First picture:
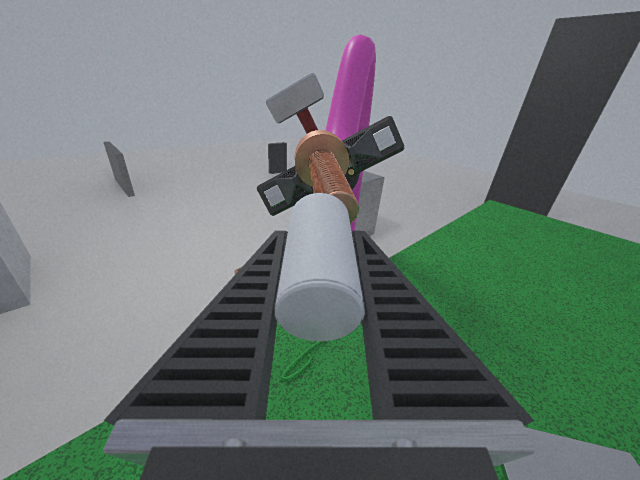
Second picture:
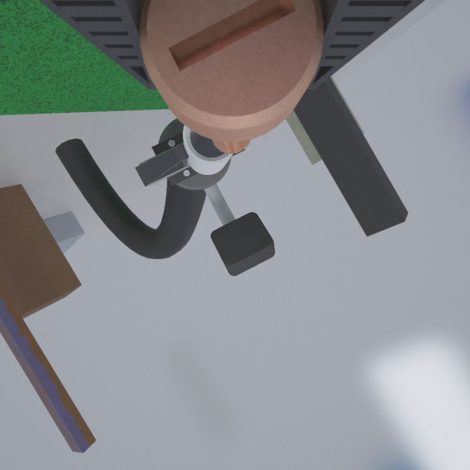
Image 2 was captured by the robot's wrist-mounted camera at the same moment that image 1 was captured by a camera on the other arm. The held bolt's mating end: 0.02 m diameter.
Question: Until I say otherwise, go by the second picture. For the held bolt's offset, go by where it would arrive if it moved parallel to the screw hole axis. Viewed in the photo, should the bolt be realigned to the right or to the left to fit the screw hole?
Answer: Left
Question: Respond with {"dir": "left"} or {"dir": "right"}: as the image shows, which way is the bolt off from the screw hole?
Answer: {"dir": "right"}
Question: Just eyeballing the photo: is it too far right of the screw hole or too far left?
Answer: It's too far right.
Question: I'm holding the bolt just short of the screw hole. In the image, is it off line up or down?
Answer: up
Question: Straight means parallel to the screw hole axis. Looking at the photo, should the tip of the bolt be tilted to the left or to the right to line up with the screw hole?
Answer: To the left.
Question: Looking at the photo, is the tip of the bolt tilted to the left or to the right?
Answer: To the right.
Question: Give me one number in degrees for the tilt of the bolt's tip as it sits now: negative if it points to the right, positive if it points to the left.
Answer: -6°
